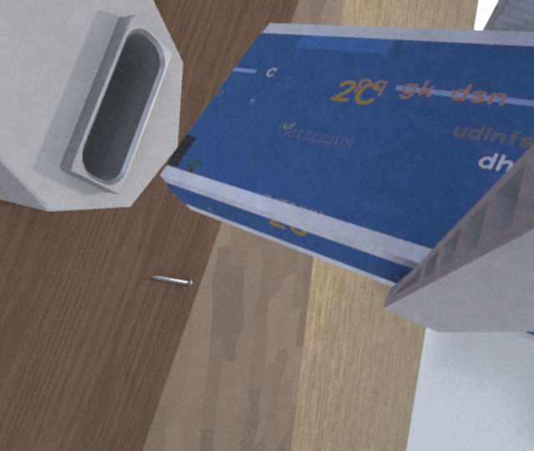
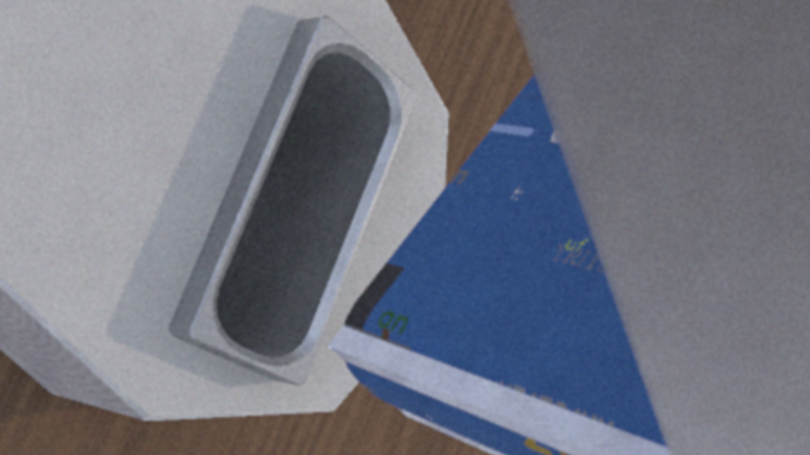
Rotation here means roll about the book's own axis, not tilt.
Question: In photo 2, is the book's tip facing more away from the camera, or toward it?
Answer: Away
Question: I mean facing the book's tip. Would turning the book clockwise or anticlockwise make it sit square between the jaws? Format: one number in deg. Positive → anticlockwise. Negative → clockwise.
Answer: +0.7
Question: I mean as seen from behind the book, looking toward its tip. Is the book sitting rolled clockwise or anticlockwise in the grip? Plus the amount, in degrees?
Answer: Anticlockwise, 0.7 degrees
